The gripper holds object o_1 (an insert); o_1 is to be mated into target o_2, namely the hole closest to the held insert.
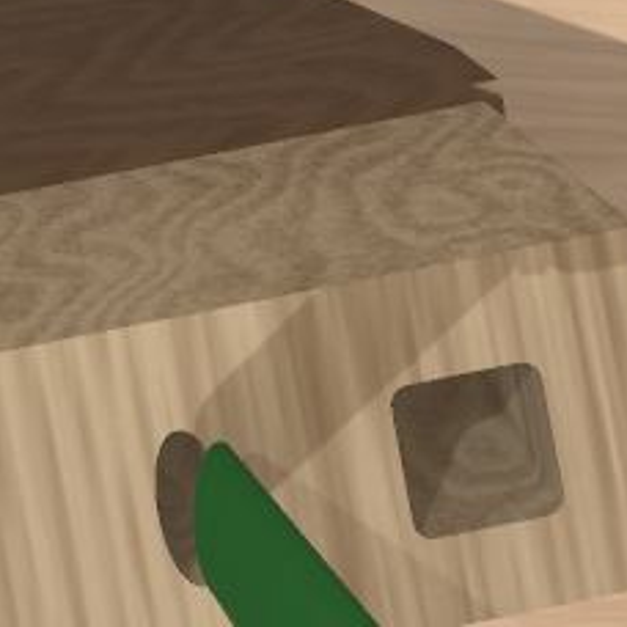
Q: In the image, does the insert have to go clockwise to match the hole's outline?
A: No.
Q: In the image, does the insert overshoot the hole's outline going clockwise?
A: Yes.
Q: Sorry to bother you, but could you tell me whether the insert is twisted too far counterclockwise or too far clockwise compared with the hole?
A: Clockwise
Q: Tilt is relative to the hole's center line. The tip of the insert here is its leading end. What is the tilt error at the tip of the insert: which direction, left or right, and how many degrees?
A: Left, 13.1°
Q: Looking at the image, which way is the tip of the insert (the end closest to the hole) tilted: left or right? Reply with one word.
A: left
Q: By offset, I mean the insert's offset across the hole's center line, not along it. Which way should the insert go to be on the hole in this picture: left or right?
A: left
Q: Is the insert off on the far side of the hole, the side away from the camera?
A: No
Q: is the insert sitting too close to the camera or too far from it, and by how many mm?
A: too close to the camera, 1.6 mm
